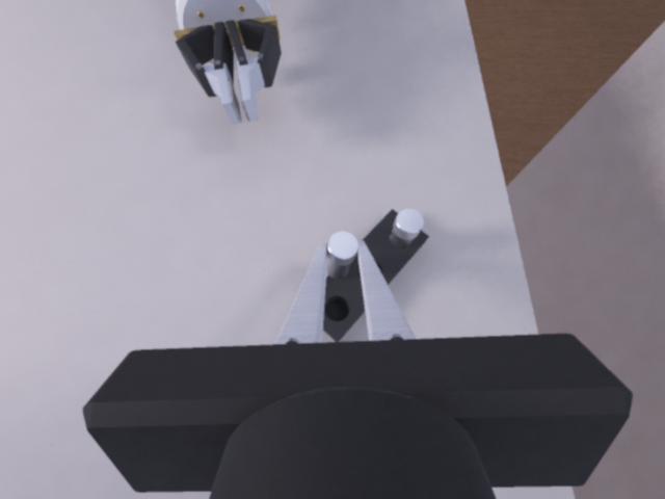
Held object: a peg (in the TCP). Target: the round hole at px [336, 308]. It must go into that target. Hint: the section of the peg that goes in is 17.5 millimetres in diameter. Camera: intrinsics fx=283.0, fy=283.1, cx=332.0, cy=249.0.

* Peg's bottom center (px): [337, 268]
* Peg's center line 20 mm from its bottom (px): [339, 258]
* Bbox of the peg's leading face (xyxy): [326, 257, 348, 279]
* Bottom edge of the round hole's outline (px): [337, 321]
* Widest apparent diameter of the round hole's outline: 26 px
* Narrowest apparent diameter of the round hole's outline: 25 px

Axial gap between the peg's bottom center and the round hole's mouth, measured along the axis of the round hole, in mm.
Hard to tell when looking along the axis: roughly 0 to 16 mm. A side view would help.
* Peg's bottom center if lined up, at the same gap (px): [336, 308]
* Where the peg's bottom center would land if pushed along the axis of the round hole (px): [337, 268]

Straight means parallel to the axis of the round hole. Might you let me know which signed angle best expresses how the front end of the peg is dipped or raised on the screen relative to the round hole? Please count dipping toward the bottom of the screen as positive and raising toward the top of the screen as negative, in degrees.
+1.9°

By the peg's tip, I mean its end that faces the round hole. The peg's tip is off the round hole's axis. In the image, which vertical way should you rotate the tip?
Up

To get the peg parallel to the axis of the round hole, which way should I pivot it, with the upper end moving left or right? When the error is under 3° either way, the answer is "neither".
Left

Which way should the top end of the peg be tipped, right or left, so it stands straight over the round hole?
It should be tipped left.

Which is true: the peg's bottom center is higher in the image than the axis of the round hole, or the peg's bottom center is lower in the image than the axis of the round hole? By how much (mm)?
30.5 mm higher

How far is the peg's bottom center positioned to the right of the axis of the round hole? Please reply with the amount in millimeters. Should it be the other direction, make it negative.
+0.5

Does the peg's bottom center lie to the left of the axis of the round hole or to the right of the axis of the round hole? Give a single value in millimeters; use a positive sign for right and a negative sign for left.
+0.5
